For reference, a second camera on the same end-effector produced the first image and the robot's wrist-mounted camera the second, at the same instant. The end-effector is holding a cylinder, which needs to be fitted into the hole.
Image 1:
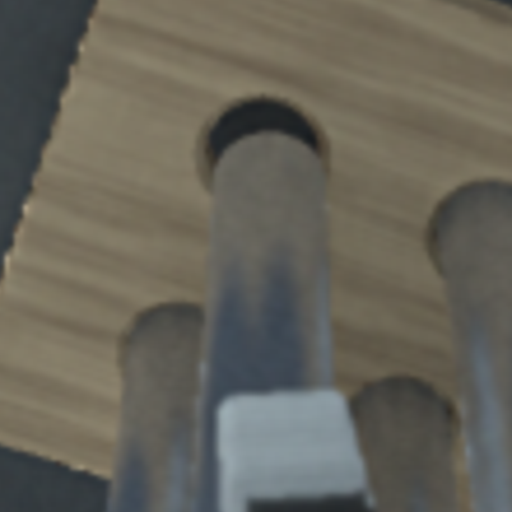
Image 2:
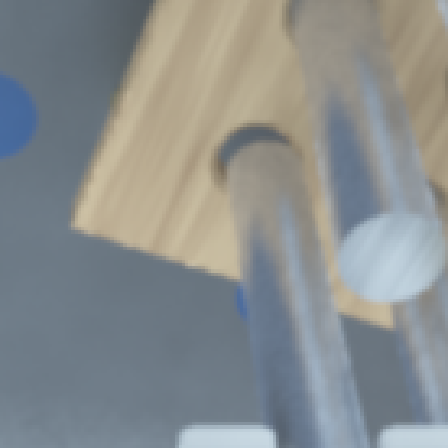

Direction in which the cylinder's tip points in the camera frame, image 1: [0.12, -0.61, 0.78]
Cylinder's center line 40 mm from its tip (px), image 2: [307, 399]
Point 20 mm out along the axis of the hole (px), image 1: [260, 274]
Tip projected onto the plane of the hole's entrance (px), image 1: [269, 165]
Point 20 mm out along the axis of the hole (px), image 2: [268, 261]

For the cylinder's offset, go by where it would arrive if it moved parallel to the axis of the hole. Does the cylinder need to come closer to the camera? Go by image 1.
Yes.

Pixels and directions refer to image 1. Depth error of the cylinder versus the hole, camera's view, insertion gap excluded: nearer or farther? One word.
farther
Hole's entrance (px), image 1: [262, 156]
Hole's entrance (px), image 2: [256, 164]
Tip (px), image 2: [265, 174]
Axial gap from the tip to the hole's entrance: 3 mm
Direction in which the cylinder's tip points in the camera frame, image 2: [-0.03, -0.68, 0.74]
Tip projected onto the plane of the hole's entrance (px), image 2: [263, 160]
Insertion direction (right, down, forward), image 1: [0.12, -0.59, 0.80]
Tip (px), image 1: [269, 183]

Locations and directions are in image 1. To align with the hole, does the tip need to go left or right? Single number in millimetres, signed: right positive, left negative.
-1
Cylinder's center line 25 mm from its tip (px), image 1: [267, 352]
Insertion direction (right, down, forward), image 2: [0.00, -0.68, 0.74]

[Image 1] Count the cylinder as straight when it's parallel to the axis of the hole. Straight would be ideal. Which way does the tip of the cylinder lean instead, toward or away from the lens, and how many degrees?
Toward the lens, 2°

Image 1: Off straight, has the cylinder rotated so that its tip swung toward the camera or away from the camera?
Toward the camera

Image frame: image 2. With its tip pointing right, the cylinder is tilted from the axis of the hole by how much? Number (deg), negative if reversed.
-2

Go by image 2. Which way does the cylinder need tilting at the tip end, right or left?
Right
